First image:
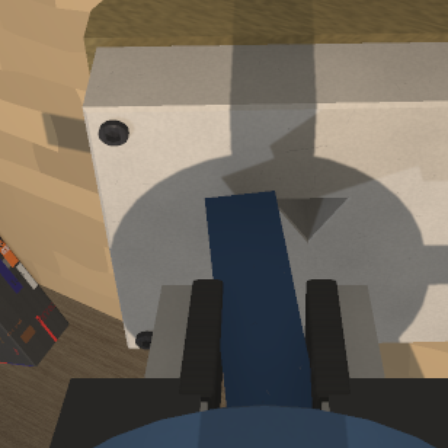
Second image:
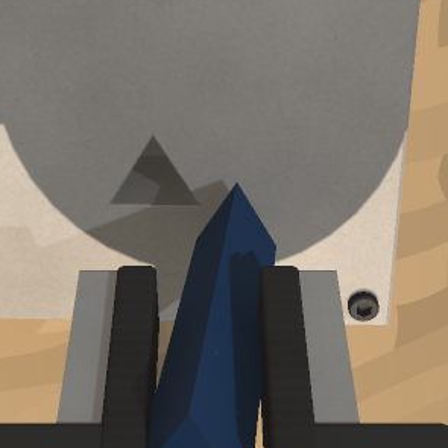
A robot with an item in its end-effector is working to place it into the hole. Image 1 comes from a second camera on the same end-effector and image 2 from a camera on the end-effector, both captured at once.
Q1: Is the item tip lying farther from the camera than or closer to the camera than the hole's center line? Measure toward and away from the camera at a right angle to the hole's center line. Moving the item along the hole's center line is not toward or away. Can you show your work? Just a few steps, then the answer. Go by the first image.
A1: The first image: tip at (240, 207), hole at (309, 213)
The second image: tip at (236, 222), hole at (153, 183)
Let g be the gap along the axis, d the offset away from the first image's camera, and s the offset to the right in the first image
s ≈ -14.5 mm
In the first image it looks -2.3 mm out along the axis: 0.77 g + 0.64 d + 0.04 s = -2.3
In the second image it looks 4.5 mm out along the axis: 0.53 g - 0.83 d + 0.17 s = 4.5
Solving: g = 3.1 mm, d = -6.4 mm
Answer: Closer
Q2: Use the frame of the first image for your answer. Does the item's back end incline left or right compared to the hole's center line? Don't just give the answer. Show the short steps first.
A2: Tip at (240, 207)
30 mm back along its center line: (260, 340)
If it were straight, that would be at (240, 342)
The difference has a component of 20.1 px right
At about 5.72 px/mm, that's 20.1 / 5.72 = 3.5 mm
Its back end leans asin(3.5 / 30) = 7° that way, so its tip points left
Answer: Right
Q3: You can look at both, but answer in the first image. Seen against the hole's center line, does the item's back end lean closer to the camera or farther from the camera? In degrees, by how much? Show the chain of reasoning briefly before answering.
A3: If it were straight, the item would be seen about 50° from end-on
It's seen about 50° from end-on
Its back end leans 50 - 50 = 0°
Answer: 0°
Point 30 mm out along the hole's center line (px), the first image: (321, 343)
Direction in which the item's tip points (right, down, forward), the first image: [-0.14, -0.60, 0.79]
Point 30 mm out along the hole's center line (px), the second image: (135, 294)
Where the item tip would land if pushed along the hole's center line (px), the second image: (236, 213)
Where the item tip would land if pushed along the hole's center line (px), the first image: (240, 196)
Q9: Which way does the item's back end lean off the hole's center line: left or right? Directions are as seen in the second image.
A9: Left
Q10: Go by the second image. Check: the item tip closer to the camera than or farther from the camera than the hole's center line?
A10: Farther
